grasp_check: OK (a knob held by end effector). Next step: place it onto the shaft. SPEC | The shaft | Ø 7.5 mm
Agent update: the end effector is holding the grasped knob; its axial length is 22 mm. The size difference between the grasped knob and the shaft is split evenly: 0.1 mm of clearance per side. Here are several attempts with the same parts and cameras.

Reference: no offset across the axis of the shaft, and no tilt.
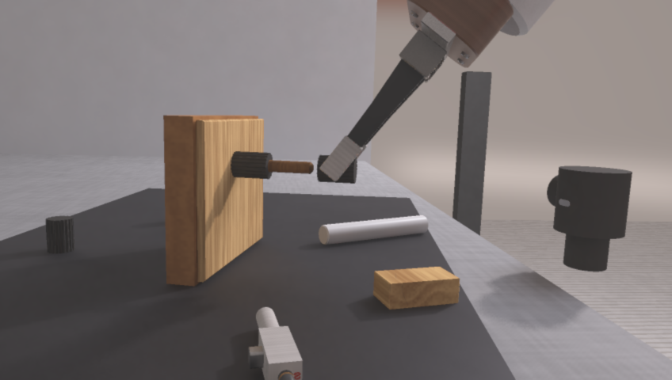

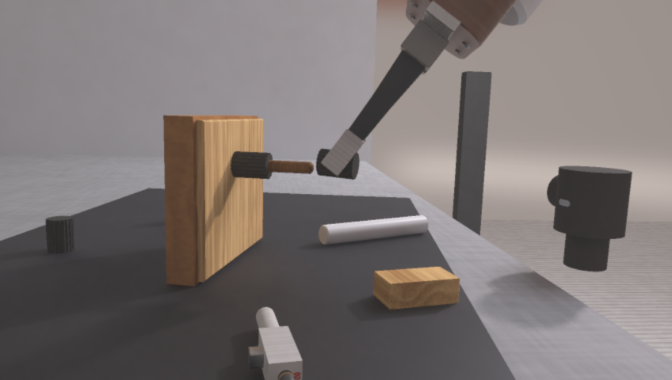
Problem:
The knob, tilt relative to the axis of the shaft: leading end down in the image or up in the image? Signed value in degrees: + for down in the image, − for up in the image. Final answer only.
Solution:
-4

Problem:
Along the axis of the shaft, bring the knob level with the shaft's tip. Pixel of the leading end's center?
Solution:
(312, 161)

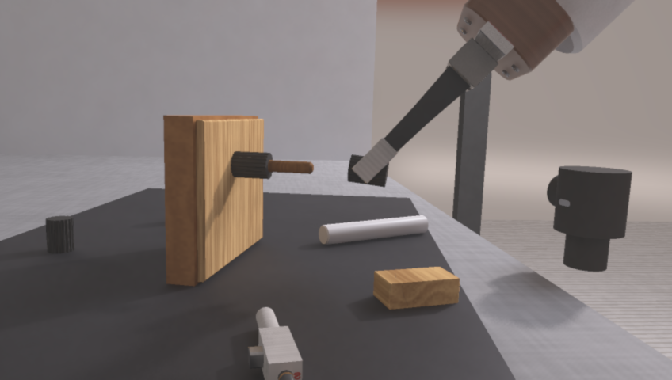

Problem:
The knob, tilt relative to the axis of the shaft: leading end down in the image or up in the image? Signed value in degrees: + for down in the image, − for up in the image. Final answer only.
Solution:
-6

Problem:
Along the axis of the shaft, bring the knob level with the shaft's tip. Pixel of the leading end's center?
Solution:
(311, 166)

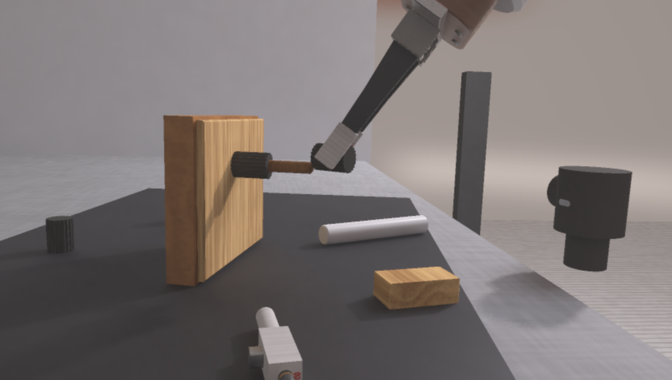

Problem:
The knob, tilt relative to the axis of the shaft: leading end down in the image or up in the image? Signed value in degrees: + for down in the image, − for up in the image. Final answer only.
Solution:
-2

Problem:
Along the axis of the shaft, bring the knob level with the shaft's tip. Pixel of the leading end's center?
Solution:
(312, 156)

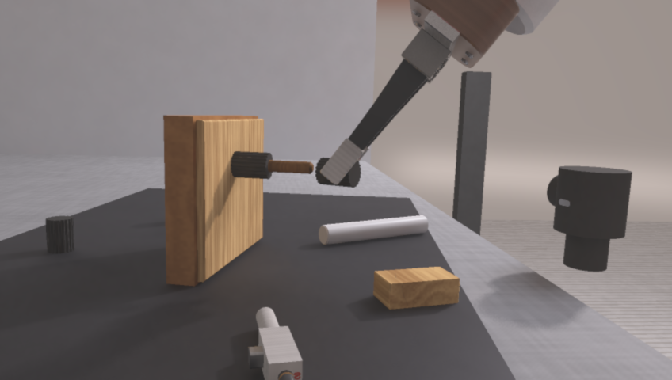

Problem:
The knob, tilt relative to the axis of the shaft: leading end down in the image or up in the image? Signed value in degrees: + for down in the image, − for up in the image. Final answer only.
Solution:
-2

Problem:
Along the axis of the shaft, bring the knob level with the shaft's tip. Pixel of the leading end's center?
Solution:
(311, 170)

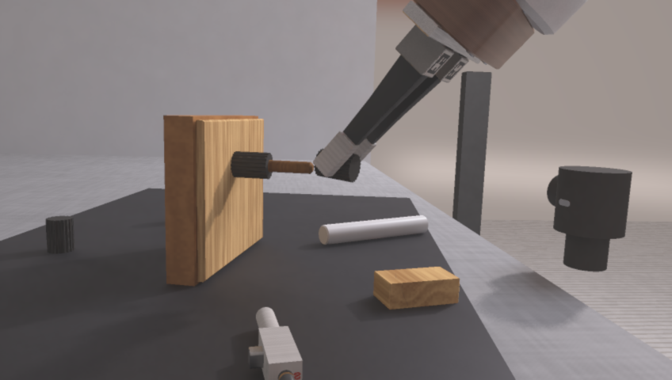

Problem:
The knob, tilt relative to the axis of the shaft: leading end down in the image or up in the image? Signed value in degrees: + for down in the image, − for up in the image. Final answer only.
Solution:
-7

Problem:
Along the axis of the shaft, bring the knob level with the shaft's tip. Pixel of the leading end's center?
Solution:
(309, 161)

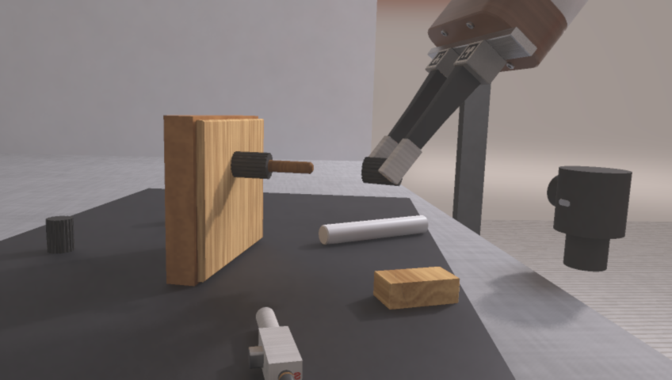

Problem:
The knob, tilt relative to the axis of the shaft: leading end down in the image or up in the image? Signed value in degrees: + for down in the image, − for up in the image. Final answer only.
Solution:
-2

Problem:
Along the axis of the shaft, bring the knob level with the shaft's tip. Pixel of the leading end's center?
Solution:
(316, 167)

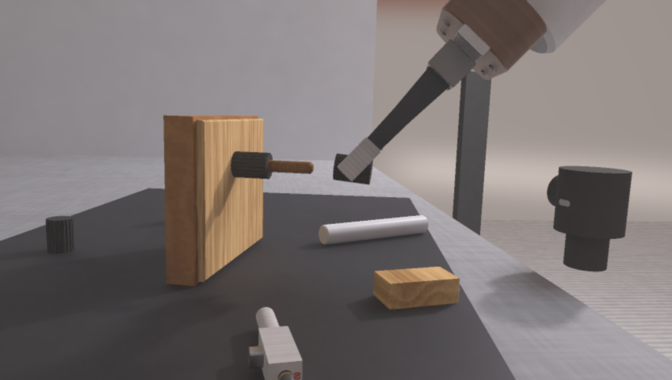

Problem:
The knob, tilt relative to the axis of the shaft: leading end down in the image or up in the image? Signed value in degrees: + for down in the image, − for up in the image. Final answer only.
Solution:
-5

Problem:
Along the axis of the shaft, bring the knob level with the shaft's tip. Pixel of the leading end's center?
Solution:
(314, 165)
